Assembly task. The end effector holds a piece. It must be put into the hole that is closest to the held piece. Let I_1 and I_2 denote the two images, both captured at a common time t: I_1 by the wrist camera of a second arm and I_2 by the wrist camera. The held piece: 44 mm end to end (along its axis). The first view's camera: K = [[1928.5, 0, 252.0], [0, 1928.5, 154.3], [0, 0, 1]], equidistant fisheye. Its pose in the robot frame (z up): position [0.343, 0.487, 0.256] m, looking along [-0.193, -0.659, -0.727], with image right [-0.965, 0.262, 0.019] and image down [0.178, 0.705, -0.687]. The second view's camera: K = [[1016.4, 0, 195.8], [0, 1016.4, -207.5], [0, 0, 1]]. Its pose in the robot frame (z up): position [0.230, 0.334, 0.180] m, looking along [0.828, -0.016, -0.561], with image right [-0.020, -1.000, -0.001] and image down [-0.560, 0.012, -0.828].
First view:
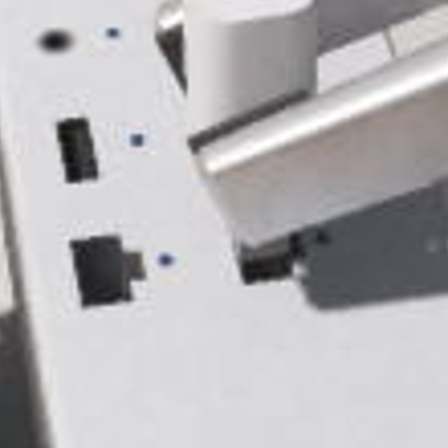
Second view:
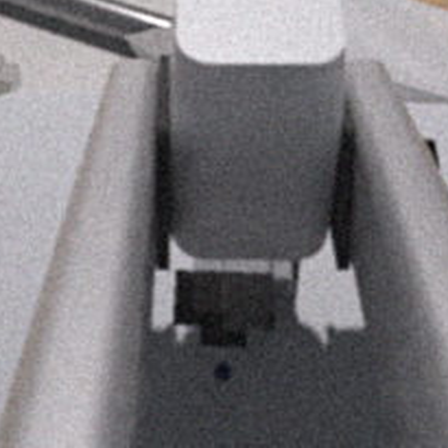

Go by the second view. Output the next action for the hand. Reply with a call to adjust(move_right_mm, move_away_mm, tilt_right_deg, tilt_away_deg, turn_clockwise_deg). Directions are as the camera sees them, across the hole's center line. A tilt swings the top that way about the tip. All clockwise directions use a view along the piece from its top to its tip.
adjust(-2.1, -0.5, 0, -2, 2)
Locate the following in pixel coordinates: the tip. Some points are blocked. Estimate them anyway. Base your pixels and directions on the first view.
x=253, y=226
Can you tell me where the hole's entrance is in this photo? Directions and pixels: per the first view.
x=259, y=247
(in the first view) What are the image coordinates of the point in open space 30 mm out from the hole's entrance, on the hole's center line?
x=265, y=84
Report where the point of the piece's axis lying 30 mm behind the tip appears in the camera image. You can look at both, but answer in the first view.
x=249, y=60
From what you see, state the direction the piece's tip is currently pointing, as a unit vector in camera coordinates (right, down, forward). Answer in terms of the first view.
[0.01, 0.69, 0.73]
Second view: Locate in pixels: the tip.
x=243, y=286
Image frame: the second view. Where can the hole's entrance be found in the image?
x=224, y=298
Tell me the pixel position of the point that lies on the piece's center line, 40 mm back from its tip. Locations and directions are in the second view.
x=257, y=40
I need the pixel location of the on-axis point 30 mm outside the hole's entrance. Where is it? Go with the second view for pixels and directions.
x=228, y=135
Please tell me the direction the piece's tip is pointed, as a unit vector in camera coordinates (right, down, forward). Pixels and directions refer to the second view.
[-0.01, 0.84, 0.53]
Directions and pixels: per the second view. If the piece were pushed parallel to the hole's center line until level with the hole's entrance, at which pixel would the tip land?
x=242, y=295
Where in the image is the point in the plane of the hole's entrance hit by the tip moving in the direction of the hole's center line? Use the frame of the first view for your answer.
x=252, y=236
